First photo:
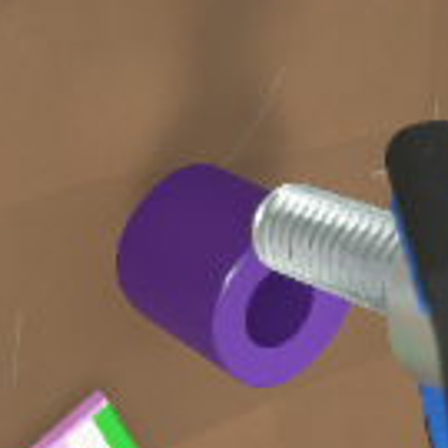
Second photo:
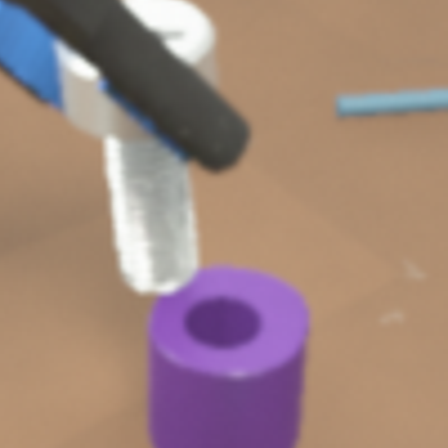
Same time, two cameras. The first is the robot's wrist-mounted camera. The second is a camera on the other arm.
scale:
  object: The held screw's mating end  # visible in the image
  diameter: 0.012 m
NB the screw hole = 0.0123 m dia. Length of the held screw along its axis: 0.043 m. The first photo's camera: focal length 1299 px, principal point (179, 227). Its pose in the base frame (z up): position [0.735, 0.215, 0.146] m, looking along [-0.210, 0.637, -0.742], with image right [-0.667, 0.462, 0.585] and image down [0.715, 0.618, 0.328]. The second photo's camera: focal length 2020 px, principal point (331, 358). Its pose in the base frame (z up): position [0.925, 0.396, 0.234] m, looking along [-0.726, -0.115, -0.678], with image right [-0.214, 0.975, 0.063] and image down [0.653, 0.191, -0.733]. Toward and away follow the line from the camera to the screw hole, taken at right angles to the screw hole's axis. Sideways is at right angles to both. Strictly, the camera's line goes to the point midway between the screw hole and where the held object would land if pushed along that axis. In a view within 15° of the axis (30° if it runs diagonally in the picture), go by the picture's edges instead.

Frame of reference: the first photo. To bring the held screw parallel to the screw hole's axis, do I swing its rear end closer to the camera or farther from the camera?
farther
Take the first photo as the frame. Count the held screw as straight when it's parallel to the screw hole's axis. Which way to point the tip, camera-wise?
Toward the camera.
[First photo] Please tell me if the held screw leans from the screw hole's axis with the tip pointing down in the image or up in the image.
down
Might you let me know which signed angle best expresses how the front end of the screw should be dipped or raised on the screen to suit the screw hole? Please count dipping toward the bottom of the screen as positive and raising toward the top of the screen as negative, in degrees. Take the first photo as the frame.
-4°
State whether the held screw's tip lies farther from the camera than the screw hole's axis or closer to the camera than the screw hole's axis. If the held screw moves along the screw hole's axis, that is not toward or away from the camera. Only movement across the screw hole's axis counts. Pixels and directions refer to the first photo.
closer
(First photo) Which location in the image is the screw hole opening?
(279, 306)
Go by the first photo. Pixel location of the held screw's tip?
(285, 225)
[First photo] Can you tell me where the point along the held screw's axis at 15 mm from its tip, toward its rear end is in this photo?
(361, 253)
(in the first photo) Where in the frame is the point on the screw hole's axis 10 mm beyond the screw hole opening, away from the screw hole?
(328, 335)
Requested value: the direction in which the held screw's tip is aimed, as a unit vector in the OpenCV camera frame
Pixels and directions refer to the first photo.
[-0.56, -0.23, 0.80]
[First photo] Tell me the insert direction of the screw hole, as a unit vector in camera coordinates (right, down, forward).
[-0.58, -0.33, 0.74]
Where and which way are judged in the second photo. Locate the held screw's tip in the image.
(160, 271)
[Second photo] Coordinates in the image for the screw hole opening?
(222, 322)
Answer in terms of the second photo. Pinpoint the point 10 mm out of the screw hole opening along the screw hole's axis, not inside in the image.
(224, 273)
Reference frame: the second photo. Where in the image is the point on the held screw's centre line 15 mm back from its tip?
(151, 192)
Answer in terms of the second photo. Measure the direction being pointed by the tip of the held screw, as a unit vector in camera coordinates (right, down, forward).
[0.03, 0.78, 0.63]
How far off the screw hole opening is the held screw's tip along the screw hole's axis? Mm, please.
2.4 mm
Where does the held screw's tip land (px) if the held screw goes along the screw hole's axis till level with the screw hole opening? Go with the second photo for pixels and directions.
(160, 282)
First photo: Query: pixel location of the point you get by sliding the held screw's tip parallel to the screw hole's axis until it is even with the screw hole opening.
(274, 219)
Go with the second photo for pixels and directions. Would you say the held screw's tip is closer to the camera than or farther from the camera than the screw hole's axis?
farther
